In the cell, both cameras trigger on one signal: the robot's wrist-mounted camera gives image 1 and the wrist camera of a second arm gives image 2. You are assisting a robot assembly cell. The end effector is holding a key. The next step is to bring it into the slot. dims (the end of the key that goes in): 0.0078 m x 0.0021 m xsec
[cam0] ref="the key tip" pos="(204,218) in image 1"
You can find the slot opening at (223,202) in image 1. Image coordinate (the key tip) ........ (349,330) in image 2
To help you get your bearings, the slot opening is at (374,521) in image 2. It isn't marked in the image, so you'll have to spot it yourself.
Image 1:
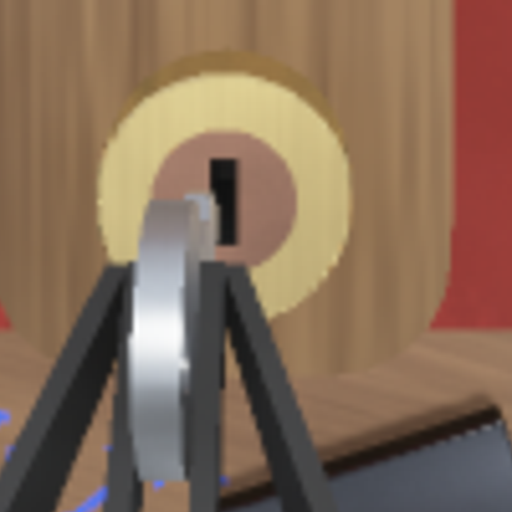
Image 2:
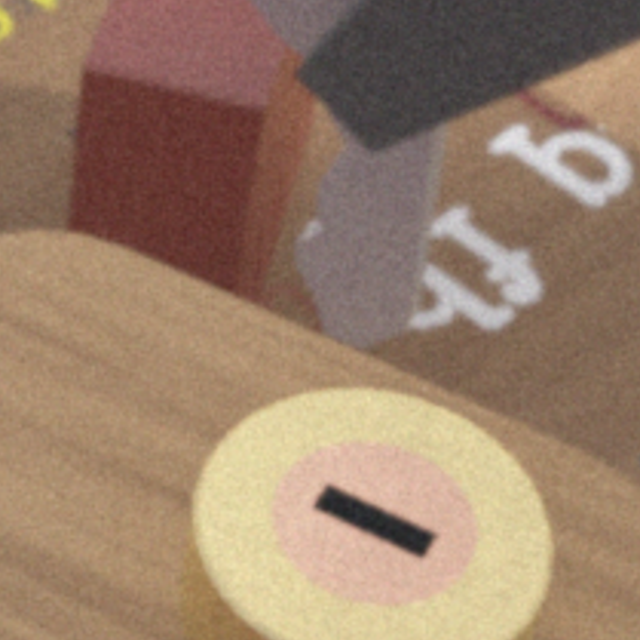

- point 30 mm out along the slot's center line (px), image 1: (212,322)
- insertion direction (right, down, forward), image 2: [-0.10, 0.70, 0.71]
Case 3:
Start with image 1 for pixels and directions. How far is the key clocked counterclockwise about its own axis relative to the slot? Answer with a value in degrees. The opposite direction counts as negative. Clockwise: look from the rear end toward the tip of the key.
0.1
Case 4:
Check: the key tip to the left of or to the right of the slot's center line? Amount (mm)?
left, 1.6 mm
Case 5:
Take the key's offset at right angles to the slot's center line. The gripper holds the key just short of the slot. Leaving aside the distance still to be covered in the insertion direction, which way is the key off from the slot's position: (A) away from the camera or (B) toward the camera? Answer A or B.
B
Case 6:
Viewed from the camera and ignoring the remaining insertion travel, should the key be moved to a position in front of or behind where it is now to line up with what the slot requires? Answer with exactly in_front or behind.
behind
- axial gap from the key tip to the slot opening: 17.1 mm
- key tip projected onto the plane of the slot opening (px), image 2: (312,507)
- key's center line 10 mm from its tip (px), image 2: (364,214)
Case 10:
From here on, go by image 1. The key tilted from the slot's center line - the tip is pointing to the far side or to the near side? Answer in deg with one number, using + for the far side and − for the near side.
2.5
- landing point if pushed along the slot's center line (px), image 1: (211,159)
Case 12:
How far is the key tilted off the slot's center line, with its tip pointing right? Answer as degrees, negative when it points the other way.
2.6
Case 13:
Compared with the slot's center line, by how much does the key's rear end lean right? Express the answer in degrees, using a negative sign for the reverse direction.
-2.6
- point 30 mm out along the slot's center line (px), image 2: (453,192)
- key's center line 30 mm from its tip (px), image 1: (169,338)
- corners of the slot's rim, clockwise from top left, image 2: (327,483), (438,534), (423,560), (310,508)
